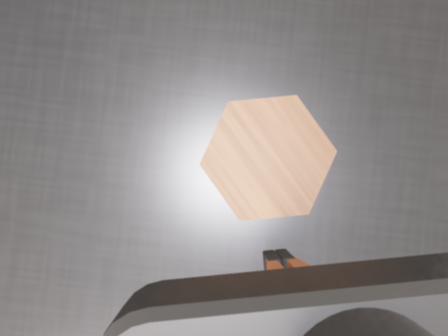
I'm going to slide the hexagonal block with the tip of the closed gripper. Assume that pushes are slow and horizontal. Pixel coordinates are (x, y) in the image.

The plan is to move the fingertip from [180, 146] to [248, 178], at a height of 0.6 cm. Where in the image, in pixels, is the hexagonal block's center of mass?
[266, 158]

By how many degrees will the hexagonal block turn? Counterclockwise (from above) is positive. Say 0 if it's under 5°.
31
